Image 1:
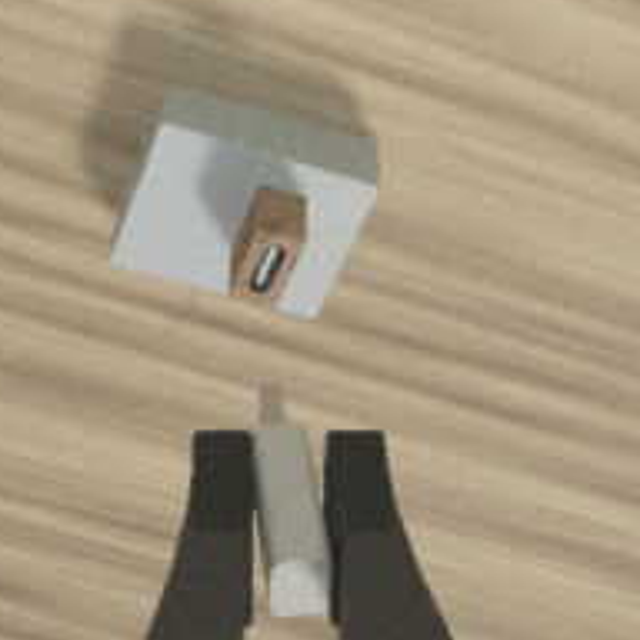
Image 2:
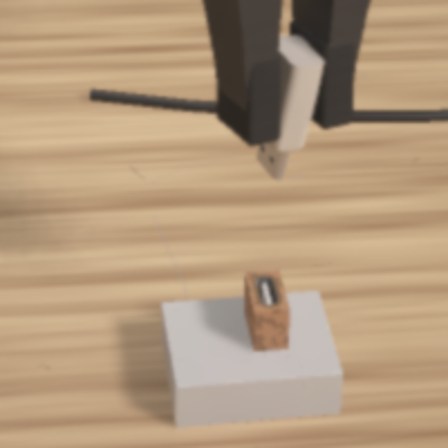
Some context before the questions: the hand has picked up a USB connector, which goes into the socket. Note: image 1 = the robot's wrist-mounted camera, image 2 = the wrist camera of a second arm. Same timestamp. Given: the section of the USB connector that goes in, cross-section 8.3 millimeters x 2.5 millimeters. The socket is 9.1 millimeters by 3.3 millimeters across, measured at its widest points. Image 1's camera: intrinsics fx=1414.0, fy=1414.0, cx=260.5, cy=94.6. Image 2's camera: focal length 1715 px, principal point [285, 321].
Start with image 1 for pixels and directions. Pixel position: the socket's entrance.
[266, 269]

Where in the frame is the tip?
[269, 403]

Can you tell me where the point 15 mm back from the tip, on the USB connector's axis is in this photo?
[287, 510]

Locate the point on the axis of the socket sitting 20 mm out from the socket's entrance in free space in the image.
[263, 375]

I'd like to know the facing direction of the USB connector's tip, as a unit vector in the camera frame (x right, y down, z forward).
[-0.13, -0.61, 0.78]

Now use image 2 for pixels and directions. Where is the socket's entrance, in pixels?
[267, 290]

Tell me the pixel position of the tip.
[269, 168]

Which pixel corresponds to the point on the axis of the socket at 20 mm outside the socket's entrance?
[269, 203]

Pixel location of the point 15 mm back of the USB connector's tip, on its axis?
[286, 98]

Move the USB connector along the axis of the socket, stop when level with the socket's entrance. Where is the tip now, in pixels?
[266, 284]

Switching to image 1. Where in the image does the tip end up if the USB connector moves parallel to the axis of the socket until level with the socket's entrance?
[273, 259]

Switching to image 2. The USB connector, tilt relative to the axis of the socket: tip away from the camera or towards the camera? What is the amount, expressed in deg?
0 degrees

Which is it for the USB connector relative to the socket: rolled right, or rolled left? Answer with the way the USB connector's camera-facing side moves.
right

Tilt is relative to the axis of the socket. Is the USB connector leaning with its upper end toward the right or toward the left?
Its upper end is leaning toward the right.

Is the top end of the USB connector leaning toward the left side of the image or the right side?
Right side

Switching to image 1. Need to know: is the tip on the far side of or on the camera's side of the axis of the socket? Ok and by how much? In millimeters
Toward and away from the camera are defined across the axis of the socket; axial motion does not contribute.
1.8 mm to the camera's side

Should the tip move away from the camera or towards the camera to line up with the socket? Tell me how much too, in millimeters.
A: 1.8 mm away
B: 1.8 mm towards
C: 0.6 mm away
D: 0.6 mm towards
A

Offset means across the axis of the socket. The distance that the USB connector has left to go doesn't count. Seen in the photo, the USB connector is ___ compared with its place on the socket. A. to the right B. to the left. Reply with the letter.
A

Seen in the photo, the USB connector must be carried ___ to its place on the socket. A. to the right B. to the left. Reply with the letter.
B

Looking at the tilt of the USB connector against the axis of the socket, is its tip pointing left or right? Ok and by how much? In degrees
9 degrees left

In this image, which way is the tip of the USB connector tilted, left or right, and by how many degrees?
Left, 9 degrees

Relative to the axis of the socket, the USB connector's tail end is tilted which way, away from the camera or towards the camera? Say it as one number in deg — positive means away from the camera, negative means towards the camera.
5

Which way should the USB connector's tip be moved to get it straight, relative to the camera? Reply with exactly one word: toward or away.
away
